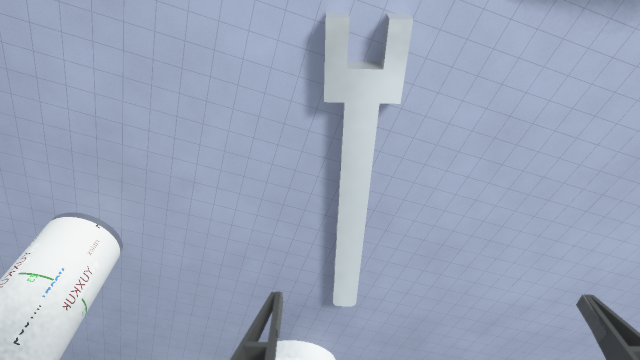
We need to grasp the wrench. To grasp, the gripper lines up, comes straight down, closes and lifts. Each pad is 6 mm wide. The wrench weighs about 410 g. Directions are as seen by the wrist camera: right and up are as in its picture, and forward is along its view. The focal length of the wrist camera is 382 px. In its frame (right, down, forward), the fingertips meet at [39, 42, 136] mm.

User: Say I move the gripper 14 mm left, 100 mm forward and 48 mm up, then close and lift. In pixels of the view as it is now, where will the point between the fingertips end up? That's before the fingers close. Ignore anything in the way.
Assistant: [359, 170]

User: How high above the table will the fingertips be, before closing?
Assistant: 6 mm

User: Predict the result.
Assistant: It's held firmly, and lifts cleanly.

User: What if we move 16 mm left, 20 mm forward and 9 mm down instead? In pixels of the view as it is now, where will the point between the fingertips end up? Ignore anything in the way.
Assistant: [375, 305]

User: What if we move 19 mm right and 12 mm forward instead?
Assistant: [470, 288]

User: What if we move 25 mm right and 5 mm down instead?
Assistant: [500, 312]

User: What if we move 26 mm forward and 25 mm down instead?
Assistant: [412, 338]

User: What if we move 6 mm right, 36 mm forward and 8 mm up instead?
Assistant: [419, 255]

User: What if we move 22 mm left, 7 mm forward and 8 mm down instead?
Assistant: [366, 312]
